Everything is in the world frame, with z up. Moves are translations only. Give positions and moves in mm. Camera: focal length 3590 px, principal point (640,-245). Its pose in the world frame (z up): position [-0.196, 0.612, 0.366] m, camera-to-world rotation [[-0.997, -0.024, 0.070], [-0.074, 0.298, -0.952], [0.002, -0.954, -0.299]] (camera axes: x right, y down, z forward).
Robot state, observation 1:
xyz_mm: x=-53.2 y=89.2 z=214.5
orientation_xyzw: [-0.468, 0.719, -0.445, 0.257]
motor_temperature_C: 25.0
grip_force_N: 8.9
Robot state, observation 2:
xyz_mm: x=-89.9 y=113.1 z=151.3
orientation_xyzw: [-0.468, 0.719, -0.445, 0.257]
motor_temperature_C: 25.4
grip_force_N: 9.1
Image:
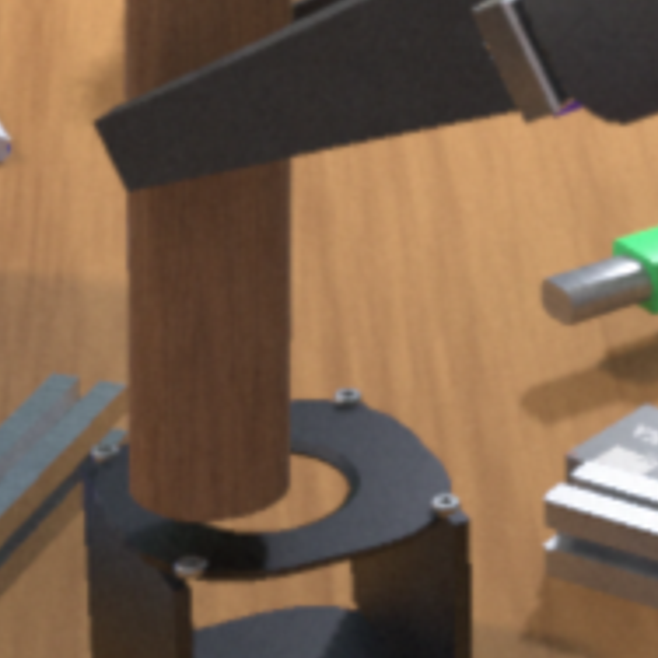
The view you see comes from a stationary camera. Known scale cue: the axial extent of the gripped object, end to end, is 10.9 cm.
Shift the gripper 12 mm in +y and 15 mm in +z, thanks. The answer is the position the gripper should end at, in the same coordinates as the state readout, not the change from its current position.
x=-89.9 y=125.1 z=166.3
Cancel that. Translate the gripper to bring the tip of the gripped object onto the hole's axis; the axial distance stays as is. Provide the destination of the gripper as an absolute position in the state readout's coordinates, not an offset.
x=-96.2 y=100.6 z=151.3
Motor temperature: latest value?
25.4 C
